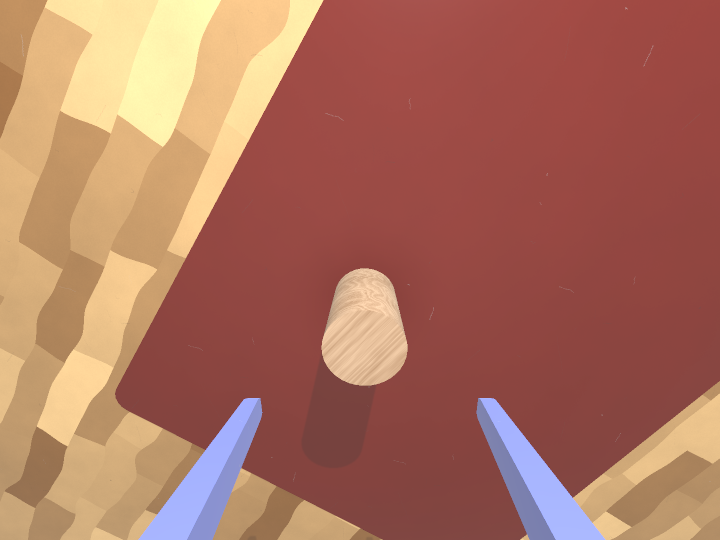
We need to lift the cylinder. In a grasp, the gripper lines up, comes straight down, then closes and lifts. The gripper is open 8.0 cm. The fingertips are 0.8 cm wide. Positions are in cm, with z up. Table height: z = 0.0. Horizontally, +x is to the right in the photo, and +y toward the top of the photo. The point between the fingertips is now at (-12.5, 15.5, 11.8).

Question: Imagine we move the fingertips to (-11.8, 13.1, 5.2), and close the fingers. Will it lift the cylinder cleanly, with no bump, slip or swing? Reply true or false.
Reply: false

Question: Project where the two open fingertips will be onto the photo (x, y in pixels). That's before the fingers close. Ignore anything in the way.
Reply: (312, 360) and (446, 359)

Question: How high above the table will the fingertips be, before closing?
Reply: 5.2 cm

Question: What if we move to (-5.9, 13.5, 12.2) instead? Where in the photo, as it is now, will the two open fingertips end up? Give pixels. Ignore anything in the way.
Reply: (436, 458) and (652, 459)

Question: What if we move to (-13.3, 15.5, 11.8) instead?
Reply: (240, 405) and (456, 405)

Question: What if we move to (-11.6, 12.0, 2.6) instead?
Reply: (323, 351) and (439, 351)

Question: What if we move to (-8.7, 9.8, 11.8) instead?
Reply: (364, 517) and (554, 518)

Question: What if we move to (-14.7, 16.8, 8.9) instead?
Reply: (232, 335) and (409, 334)

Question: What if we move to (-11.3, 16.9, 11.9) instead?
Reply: (291, 376) and (519, 375)

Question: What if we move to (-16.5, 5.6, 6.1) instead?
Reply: (243, 467) and (367, 467)

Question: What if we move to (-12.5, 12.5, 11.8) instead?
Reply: (268, 467) and (468, 468)
